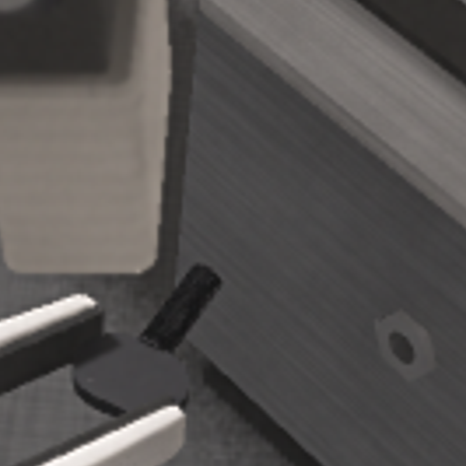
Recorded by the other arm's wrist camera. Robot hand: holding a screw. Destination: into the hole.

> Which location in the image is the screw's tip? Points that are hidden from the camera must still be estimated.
[206, 276]
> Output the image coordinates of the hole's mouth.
[401, 347]
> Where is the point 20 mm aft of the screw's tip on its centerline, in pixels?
[145, 359]
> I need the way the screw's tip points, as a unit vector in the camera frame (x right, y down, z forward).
[0.44, -0.69, 0.57]
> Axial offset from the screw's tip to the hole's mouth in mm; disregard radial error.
24.7 mm
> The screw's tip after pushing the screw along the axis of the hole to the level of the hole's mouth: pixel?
[317, 210]
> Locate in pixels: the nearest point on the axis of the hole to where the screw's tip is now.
[295, 419]
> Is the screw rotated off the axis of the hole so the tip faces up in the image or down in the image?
up
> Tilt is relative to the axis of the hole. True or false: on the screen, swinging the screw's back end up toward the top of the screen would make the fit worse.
False
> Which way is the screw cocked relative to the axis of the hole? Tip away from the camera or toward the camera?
away
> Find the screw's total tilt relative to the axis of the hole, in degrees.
21
